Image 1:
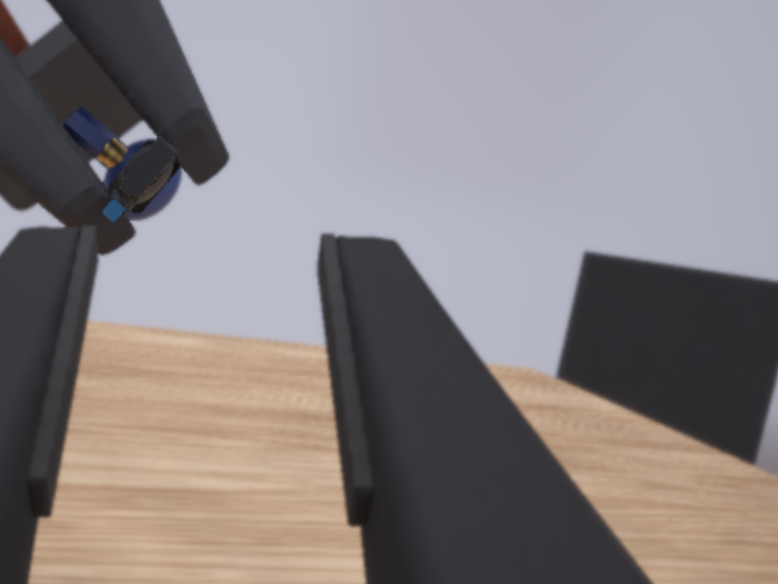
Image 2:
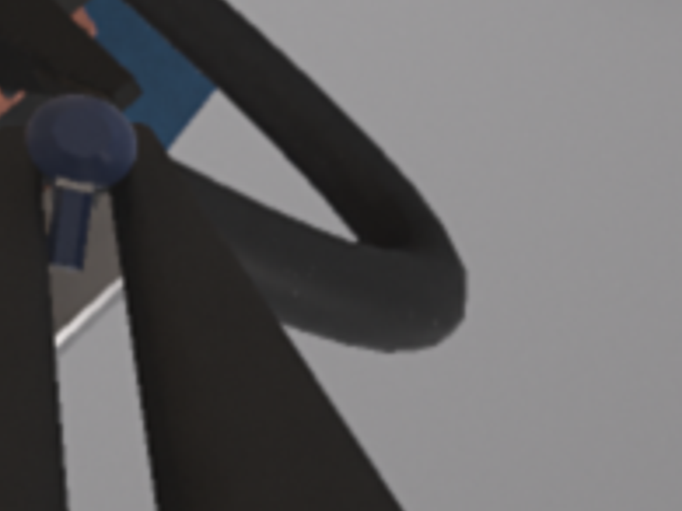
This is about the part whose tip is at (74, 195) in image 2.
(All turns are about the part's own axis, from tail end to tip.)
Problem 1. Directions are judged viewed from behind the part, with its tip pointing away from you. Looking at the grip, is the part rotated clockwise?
Yes
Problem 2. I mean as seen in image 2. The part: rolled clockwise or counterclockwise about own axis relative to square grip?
Clockwise
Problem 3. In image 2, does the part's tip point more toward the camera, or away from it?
Away
